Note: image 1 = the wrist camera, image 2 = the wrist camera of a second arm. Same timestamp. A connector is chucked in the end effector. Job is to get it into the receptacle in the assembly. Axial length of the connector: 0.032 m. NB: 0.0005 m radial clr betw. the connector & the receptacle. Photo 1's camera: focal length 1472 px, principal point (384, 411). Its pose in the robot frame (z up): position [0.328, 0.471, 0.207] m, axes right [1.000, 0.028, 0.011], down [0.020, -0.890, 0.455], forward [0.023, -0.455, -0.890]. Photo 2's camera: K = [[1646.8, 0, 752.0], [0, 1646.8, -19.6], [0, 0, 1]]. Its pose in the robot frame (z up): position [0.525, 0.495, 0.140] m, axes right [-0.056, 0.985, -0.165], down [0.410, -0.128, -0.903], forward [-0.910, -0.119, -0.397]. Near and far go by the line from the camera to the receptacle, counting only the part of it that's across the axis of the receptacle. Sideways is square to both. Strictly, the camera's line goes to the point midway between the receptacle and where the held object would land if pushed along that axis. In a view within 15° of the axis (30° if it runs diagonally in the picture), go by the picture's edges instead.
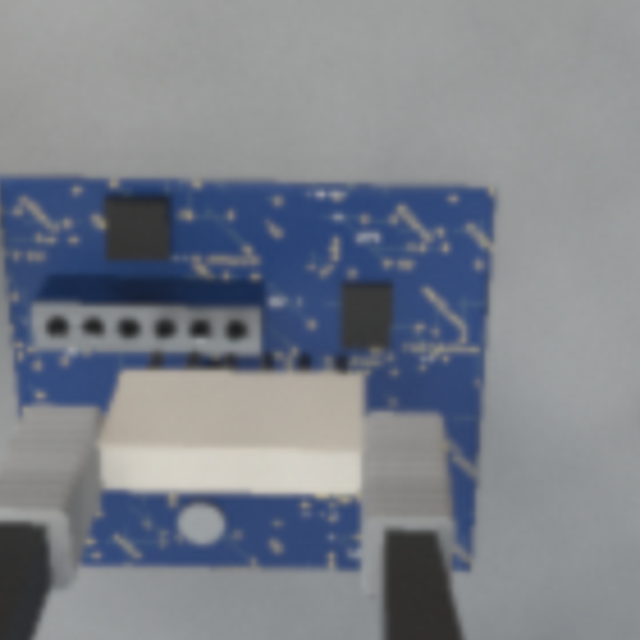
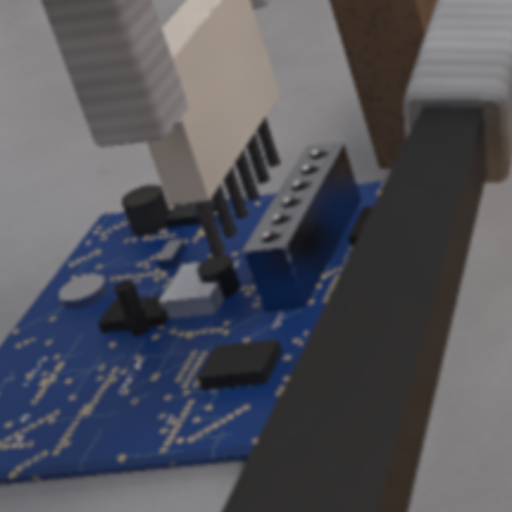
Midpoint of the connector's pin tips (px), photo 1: (249, 357)
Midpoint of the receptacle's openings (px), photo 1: (147, 329)
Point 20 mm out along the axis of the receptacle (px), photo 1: (126, 391)
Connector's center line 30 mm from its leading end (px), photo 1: (232, 463)
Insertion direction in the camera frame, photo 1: [-0.01, -0.46, 0.89]
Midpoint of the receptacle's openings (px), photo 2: (296, 193)
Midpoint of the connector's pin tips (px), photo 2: (248, 206)
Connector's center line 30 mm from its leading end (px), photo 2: (189, 32)
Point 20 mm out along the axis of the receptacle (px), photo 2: (261, 86)
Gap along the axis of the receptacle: 7 mm
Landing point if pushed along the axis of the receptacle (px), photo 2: (261, 245)
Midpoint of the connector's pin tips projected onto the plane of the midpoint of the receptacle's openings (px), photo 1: (253, 337)
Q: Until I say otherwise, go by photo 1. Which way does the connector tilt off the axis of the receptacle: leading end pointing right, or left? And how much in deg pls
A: 0.0°
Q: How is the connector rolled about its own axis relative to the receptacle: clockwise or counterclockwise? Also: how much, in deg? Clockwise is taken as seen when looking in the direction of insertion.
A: 0.0°
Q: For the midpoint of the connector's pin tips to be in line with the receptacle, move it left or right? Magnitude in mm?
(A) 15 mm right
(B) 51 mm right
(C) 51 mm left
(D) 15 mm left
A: D
